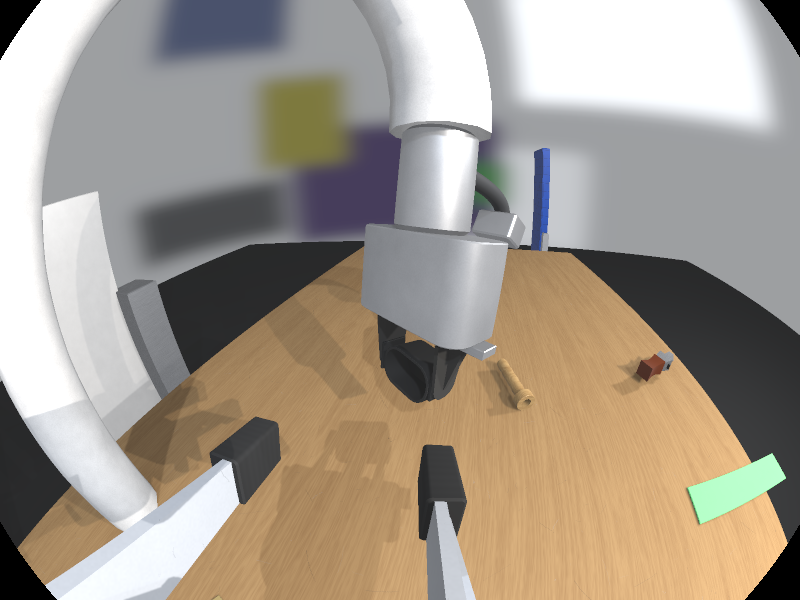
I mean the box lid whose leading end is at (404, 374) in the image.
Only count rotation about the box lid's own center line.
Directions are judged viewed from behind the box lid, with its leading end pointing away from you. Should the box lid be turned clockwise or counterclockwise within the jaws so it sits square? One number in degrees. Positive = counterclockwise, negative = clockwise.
-5
